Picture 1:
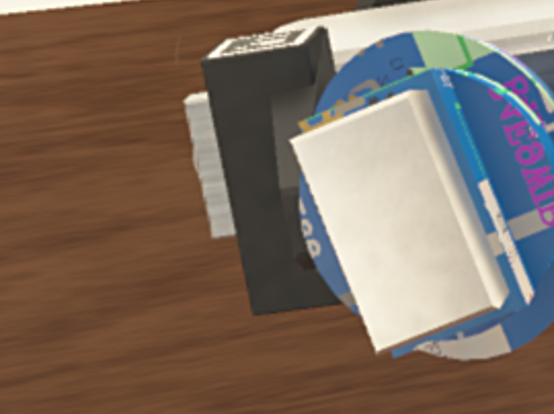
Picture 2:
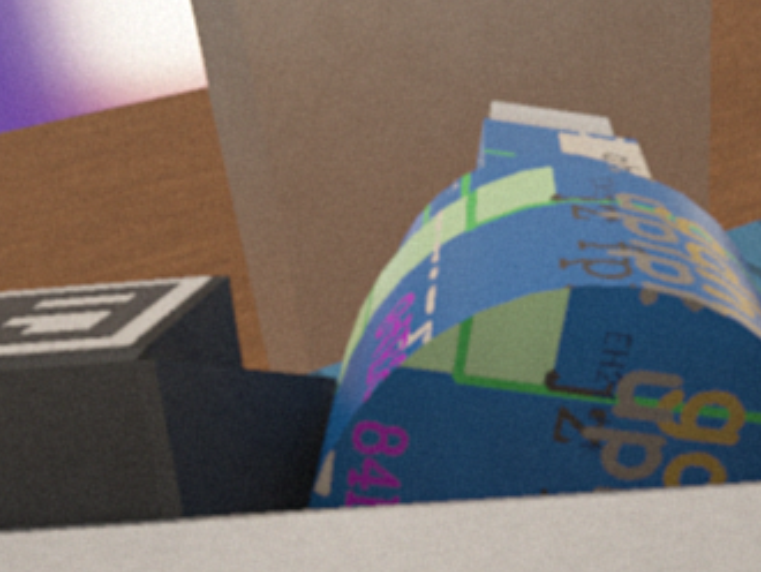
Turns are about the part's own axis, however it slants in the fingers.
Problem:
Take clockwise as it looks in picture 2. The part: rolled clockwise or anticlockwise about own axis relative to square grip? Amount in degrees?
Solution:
Clockwise, 14°
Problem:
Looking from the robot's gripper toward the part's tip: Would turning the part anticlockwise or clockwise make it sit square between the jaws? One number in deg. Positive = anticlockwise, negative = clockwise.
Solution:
14
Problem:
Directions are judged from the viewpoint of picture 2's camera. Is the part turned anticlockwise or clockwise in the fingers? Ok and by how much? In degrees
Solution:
Clockwise, 14°
